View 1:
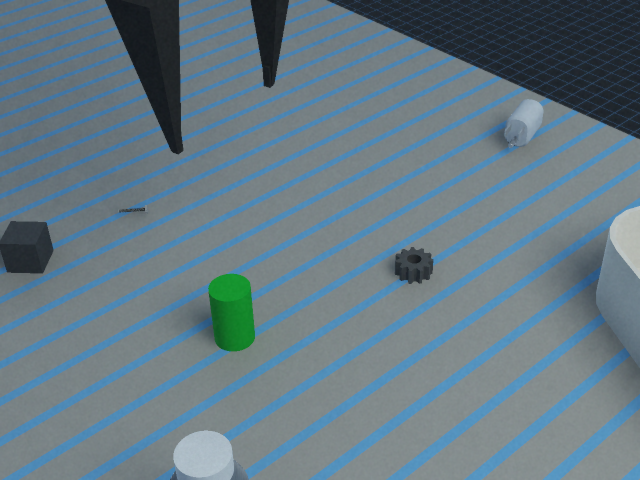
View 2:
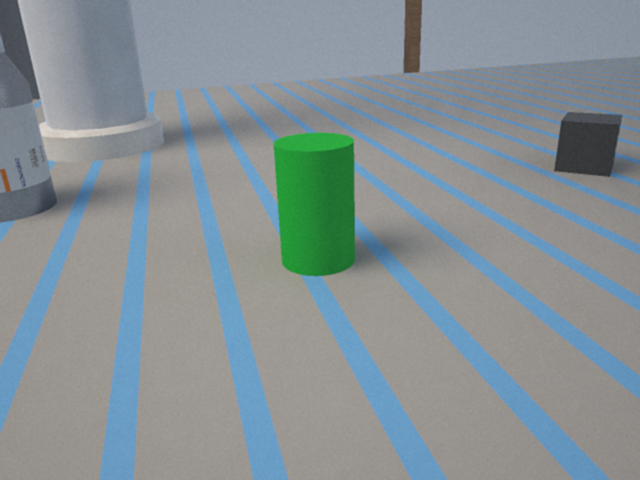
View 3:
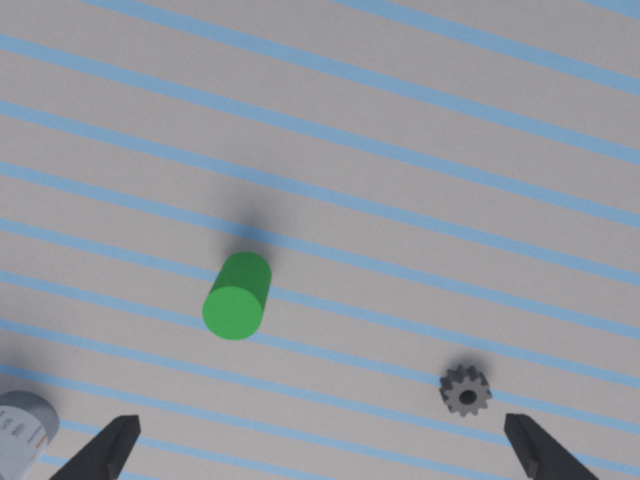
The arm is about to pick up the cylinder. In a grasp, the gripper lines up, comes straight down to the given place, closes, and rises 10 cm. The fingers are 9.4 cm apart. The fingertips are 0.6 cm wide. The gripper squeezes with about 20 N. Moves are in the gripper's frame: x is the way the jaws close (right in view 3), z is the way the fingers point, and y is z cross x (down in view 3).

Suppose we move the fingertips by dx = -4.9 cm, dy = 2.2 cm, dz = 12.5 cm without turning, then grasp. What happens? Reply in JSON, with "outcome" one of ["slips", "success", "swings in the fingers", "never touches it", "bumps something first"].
{"outcome": "success"}

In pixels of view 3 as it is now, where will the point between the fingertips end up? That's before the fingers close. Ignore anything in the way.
[226, 291]

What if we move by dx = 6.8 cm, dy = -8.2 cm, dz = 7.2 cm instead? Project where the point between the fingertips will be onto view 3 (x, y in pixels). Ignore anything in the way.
[518, 80]

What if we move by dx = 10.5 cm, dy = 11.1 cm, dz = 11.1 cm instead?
[511, 446]

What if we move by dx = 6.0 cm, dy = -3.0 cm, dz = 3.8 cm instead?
[514, 258]

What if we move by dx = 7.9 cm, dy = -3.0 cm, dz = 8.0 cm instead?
[520, 219]
